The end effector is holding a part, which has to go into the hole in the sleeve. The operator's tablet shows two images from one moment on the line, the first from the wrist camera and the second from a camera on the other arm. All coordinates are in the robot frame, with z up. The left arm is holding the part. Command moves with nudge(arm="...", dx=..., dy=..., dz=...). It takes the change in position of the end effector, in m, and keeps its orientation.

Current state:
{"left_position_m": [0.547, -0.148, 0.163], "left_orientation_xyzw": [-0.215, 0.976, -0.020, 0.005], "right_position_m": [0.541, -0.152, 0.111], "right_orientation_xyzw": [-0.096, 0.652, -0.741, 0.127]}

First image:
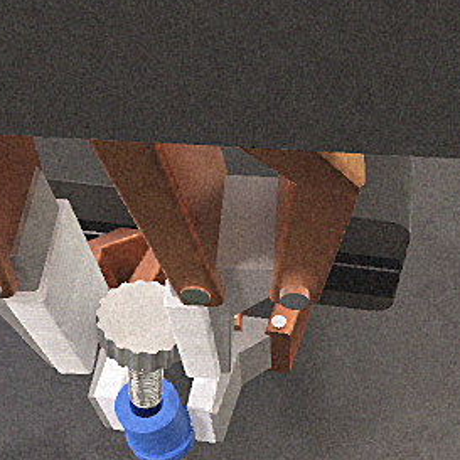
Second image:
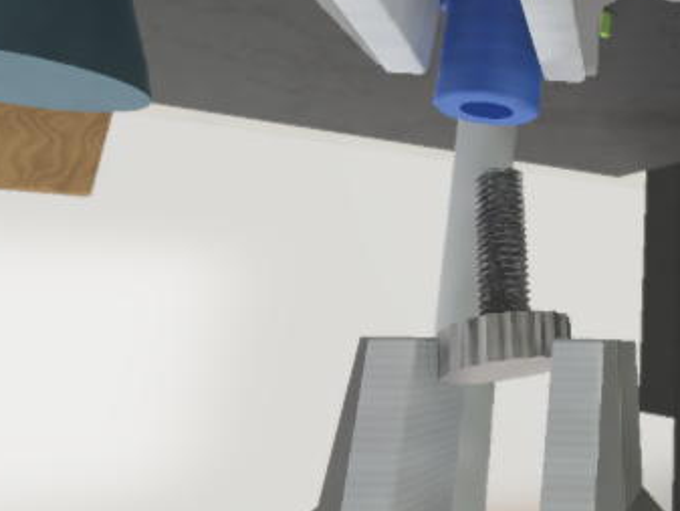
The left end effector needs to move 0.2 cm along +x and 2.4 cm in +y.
nudge(arm="left", dx=0.002, dy=0.024, dz=0.000)

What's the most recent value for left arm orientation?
[-0.215, 0.976, -0.020, 0.005]
